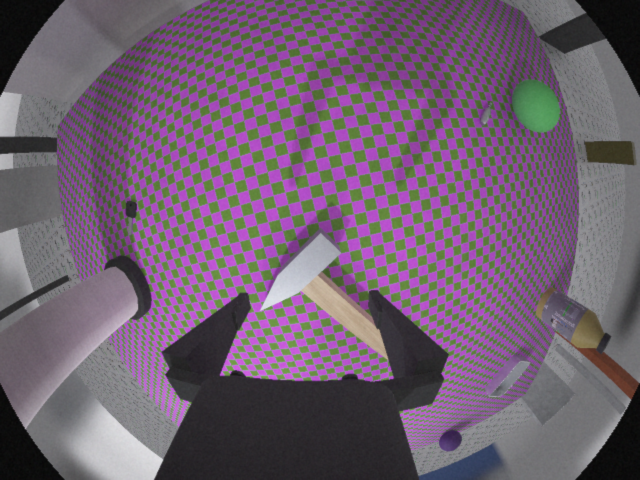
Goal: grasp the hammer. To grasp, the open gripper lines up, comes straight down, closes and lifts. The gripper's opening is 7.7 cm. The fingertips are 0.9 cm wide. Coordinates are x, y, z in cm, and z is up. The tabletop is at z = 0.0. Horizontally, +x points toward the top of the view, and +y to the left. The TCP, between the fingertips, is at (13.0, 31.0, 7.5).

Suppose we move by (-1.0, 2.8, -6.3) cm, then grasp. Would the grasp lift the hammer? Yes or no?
No

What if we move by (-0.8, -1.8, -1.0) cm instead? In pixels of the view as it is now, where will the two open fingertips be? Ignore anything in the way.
(279, 304) and (388, 300)

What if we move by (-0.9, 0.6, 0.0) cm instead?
(243, 311) and (357, 310)

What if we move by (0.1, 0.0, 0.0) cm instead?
(249, 299) and (368, 297)
